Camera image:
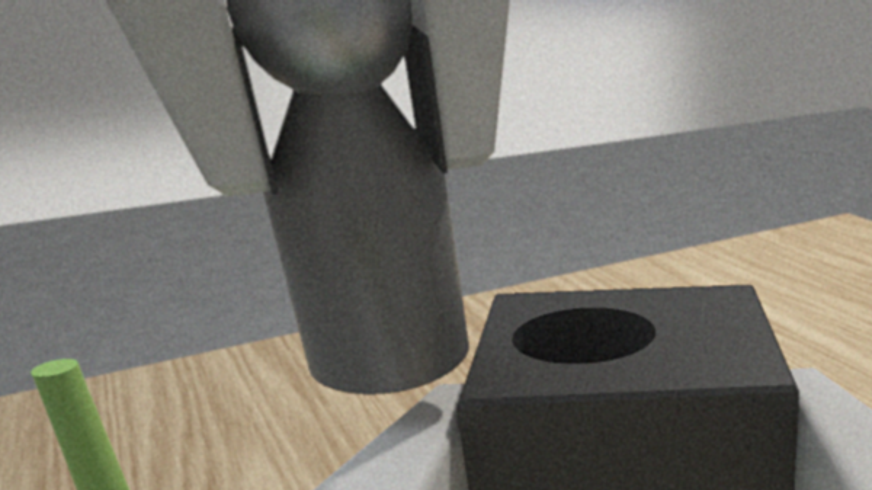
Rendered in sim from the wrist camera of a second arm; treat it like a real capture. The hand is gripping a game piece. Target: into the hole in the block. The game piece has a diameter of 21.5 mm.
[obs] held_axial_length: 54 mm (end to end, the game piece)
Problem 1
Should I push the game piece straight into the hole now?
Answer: No. Swing the game piece's back end 4.1° away from the viewer, pivoting on its leading end. Move the game piece 27.8 mm to the right and 6.1 mm away from the viewer. Then slide it straight in.
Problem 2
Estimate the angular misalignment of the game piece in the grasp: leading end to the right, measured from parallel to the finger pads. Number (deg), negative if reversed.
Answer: 0.0
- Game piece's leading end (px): [391, 356]
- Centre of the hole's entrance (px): [584, 333]
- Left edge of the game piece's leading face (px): [313, 365]
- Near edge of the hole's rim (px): [595, 363]
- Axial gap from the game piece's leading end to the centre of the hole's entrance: 2.2 mm
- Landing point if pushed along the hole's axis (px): [394, 371]
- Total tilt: 4.1°
